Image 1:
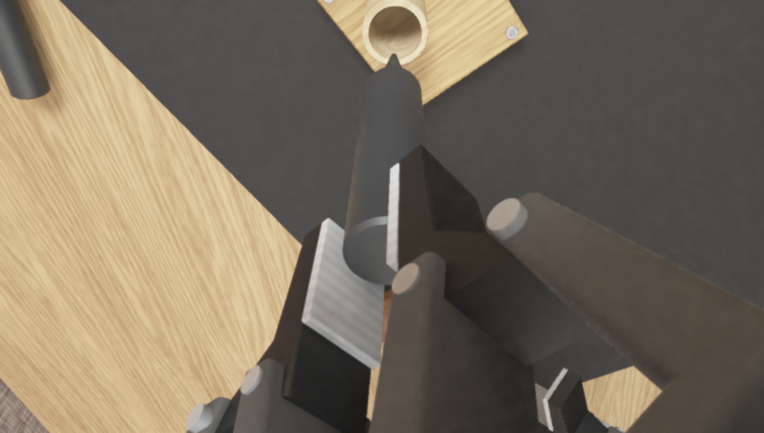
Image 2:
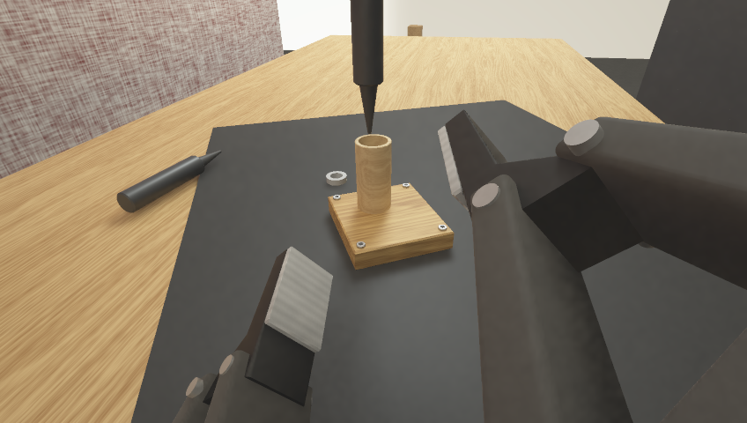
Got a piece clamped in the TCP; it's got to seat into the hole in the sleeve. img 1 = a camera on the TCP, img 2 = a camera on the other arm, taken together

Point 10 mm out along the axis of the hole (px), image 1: [394, 43]
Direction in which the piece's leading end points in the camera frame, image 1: [0.03, -0.61, 0.79]
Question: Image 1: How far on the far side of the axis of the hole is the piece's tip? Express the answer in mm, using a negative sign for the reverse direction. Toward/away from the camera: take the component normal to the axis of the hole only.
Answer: 6
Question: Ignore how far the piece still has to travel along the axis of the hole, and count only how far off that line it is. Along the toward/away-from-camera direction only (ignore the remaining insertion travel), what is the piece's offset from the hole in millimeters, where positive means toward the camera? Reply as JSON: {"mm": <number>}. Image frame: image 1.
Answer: {"mm": -6}
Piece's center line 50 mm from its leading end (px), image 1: [391, 122]
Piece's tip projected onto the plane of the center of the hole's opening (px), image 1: [394, 49]
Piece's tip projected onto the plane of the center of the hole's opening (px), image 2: [369, 143]
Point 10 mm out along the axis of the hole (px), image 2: [372, 125]
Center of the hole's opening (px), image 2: [373, 140]
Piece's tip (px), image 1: [393, 56]
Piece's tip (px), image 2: [369, 133]
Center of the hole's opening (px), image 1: [395, 33]
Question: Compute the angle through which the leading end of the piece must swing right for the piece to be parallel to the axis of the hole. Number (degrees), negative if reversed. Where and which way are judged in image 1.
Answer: 0
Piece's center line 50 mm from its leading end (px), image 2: [367, 46]
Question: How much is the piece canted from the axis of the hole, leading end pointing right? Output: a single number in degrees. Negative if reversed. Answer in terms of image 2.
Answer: 0
